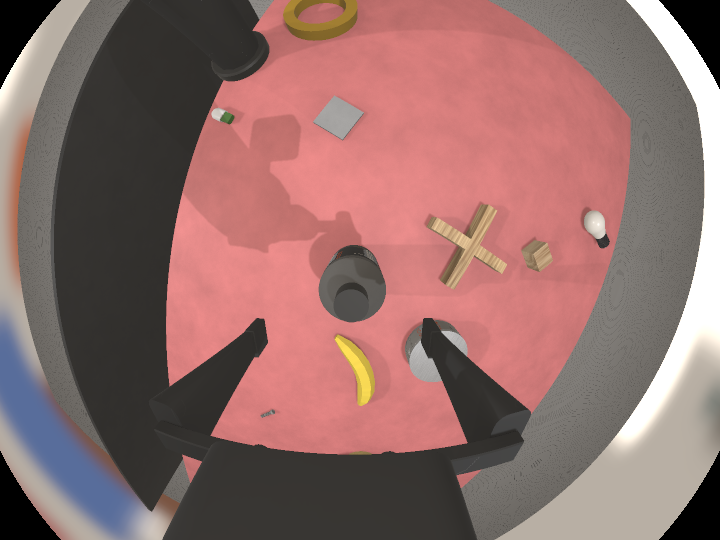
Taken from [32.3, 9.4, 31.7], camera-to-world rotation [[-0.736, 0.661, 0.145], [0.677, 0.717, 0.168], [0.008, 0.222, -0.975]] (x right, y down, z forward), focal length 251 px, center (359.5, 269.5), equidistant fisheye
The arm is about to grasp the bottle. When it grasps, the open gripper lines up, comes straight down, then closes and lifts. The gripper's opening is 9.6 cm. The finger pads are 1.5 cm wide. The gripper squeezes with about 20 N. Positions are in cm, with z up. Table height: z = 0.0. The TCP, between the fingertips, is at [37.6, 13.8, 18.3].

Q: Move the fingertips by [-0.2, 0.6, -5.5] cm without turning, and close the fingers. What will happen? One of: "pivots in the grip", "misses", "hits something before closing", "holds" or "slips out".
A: holds

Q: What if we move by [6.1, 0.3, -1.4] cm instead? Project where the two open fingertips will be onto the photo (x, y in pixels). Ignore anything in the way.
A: [231, 368] and [353, 376]

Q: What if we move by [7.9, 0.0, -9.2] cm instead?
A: [251, 334] and [339, 338]
